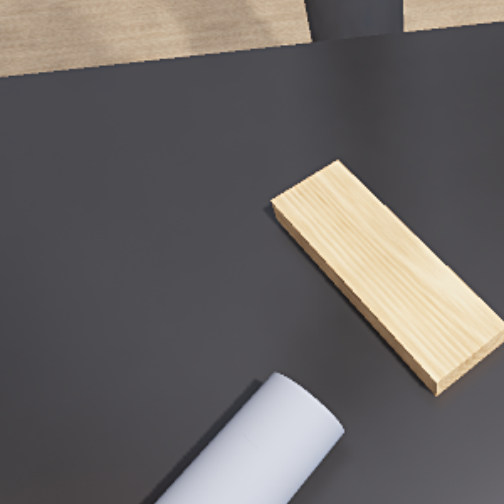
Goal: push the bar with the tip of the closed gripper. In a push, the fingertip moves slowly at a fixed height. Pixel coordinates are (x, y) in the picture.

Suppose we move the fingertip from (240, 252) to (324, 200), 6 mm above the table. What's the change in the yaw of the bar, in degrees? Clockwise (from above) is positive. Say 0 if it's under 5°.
24
